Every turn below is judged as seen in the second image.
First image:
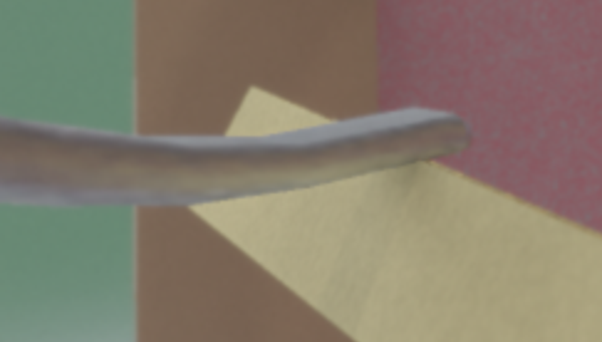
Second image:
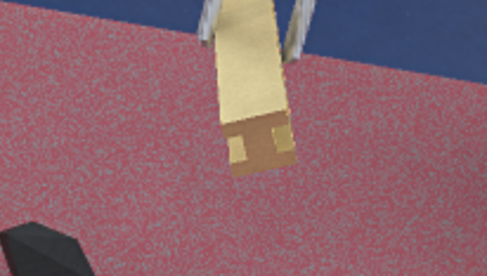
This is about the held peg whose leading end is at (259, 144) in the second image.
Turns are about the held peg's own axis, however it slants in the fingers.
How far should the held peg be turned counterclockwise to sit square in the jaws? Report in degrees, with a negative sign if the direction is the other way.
-28
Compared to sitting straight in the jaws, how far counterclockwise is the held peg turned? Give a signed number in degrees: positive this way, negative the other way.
28
